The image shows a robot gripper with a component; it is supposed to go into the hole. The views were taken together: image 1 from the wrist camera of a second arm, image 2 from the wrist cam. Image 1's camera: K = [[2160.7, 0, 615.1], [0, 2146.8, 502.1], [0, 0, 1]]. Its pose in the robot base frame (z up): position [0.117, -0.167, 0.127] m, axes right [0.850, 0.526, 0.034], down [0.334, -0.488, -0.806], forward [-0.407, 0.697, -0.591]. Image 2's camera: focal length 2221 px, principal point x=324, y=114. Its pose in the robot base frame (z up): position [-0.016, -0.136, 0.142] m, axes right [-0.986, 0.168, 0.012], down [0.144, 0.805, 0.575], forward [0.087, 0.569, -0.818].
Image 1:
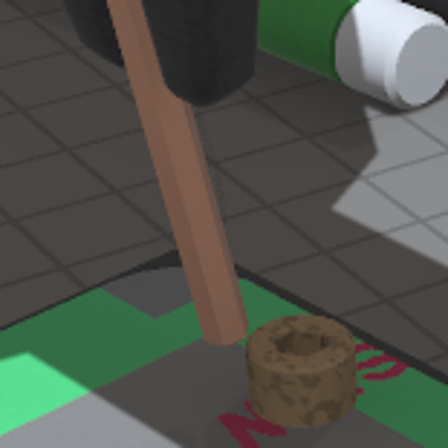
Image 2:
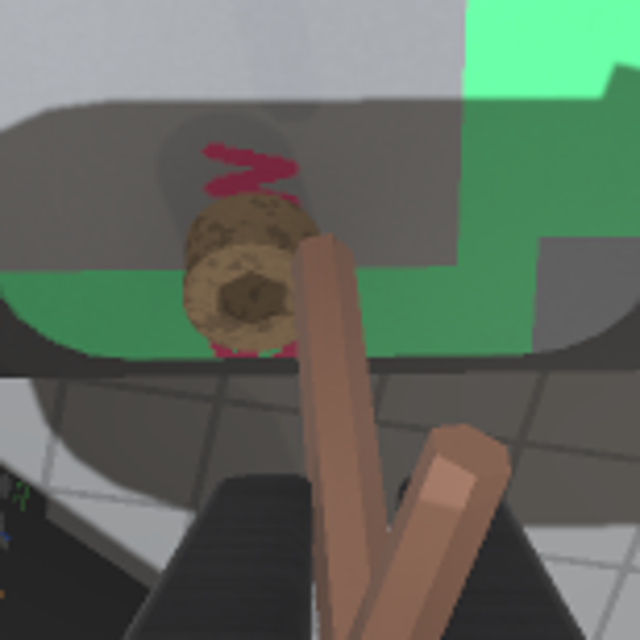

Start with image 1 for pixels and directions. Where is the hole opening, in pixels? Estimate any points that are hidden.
x=300, y=340
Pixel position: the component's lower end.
x=227, y=334
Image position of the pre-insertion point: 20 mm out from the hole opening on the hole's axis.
x=288, y=148
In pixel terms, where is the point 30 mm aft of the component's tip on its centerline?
x=149, y=52
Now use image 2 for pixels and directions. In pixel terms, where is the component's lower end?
x=322, y=257
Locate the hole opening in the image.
x=252, y=302
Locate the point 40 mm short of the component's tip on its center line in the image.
x=358, y=618
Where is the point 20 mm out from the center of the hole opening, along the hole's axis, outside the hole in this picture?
x=248, y=501
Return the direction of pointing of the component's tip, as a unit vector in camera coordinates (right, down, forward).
[-0.05, -0.44, 0.90]
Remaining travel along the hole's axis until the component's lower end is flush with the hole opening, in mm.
0.5 mm
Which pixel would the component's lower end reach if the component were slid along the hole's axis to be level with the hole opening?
x=321, y=253
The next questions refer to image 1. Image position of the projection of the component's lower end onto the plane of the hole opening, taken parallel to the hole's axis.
x=228, y=338
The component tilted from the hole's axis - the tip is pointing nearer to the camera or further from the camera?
further
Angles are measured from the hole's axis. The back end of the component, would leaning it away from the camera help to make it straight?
Yes
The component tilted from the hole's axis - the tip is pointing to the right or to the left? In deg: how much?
right, 8.5°
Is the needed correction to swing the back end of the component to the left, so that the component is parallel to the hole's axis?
no
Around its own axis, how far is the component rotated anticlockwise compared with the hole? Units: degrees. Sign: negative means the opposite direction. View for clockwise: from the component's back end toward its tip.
-18.5
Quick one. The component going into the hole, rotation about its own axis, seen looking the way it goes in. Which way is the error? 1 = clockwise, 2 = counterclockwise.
1
